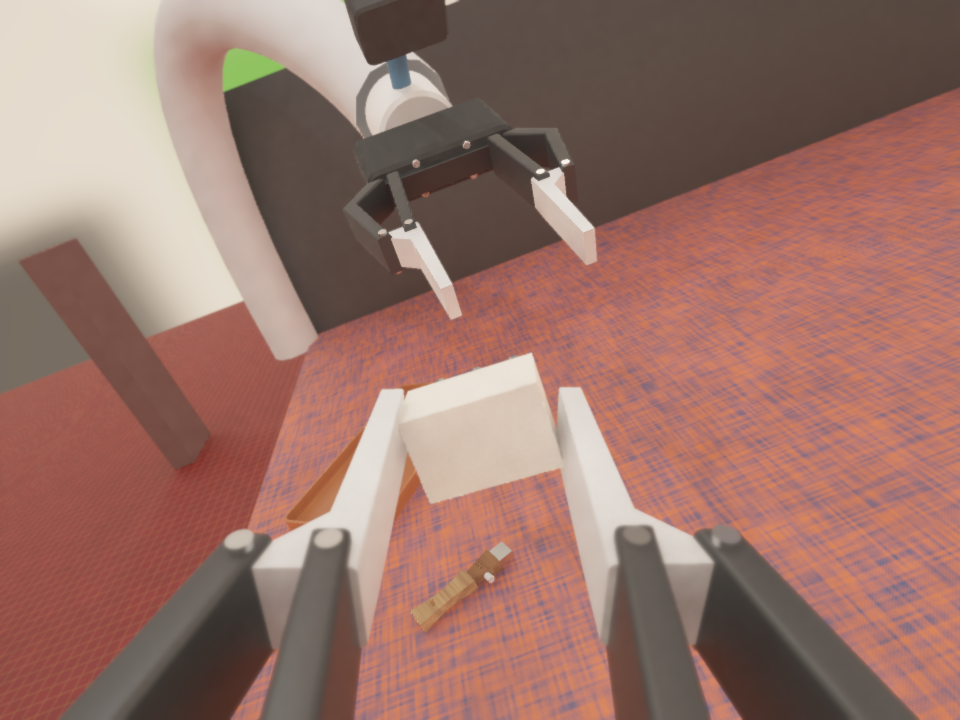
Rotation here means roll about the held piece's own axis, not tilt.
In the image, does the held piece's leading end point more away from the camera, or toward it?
Away
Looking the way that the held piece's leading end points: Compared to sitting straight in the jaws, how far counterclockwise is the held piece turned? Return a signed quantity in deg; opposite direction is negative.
18
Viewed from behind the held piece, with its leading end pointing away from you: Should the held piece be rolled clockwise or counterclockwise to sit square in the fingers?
Clockwise
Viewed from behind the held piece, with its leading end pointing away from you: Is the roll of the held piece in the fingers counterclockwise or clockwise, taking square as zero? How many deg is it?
18 deg counterclockwise
